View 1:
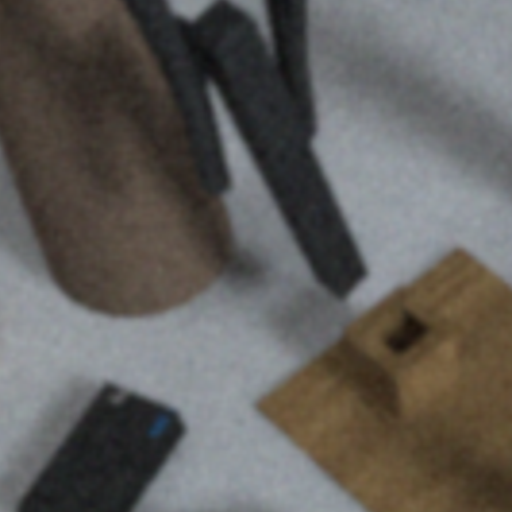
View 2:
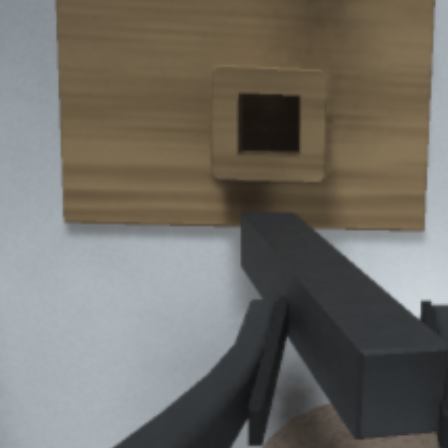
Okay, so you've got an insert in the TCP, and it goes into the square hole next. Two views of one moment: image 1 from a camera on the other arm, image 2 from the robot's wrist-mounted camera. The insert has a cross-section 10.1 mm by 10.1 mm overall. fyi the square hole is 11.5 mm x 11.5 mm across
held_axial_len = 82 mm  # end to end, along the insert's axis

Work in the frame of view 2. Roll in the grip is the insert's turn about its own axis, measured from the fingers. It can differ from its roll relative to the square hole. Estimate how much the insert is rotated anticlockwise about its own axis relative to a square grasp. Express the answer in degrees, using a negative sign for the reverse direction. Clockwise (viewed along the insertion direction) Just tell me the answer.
-1
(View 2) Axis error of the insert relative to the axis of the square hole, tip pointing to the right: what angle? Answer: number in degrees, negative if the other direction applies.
-11
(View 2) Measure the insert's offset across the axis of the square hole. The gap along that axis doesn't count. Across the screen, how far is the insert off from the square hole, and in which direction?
1.2 mm to the left
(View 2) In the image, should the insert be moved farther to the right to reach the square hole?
Yes
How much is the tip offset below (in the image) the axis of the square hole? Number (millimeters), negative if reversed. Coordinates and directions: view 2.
21.2
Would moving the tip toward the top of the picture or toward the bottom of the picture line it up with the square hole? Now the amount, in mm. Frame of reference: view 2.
Up, 21.2 mm
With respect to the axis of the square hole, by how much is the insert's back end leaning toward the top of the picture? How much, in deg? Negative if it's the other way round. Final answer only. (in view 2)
-3
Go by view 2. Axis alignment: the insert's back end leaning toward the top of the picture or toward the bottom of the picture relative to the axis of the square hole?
Down
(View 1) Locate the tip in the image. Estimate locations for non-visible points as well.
[343, 278]
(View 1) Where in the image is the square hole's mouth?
[400, 330]
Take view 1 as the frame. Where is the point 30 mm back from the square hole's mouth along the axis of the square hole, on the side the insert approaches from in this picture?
[392, 245]
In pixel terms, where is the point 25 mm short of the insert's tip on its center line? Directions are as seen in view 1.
[312, 215]
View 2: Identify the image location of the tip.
[266, 238]
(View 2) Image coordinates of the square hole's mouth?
[269, 125]
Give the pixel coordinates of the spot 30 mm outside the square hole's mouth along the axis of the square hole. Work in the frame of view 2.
[265, 130]
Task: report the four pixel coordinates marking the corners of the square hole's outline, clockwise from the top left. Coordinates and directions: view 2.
[238, 92], [300, 95], [299, 157], [237, 155]
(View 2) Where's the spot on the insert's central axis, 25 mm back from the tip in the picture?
[293, 269]
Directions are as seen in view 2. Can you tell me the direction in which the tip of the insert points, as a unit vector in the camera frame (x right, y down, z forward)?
[-0.33, -0.25, 0.91]
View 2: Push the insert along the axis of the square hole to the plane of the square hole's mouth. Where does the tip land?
[267, 237]
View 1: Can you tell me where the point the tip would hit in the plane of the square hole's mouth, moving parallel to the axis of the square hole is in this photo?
[343, 281]
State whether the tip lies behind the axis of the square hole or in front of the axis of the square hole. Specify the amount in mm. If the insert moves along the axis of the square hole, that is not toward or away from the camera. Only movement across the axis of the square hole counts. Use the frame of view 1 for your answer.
Behind, 17.1 mm
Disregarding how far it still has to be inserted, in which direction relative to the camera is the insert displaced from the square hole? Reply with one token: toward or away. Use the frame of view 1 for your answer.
away
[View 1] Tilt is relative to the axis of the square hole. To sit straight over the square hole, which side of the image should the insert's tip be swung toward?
Left
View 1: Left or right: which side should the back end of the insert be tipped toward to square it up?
Right
